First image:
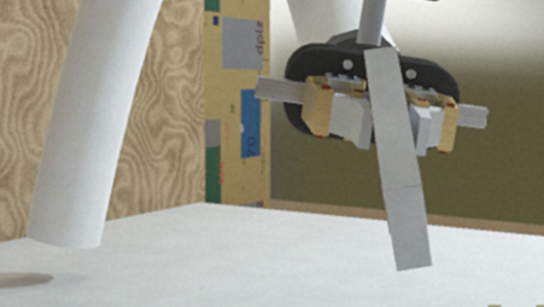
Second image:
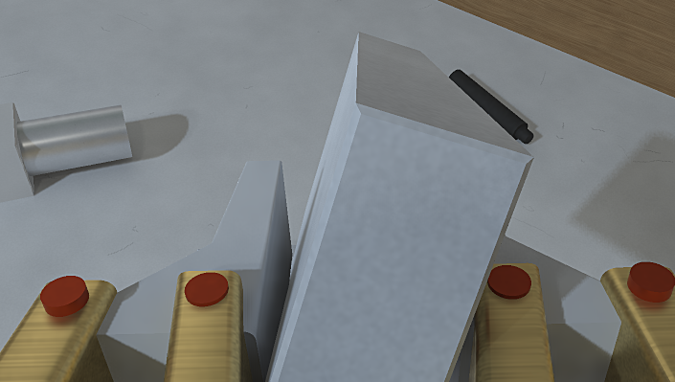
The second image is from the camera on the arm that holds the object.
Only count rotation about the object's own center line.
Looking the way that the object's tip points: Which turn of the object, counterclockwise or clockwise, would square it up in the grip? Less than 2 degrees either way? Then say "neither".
Counterclockwise

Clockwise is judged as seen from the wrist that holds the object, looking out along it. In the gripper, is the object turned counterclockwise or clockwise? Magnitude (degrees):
Clockwise, 19 degrees

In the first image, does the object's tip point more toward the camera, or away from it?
Toward

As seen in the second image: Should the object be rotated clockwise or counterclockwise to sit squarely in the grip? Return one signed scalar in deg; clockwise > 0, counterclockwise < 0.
-19

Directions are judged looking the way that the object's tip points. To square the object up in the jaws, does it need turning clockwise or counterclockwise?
Counterclockwise
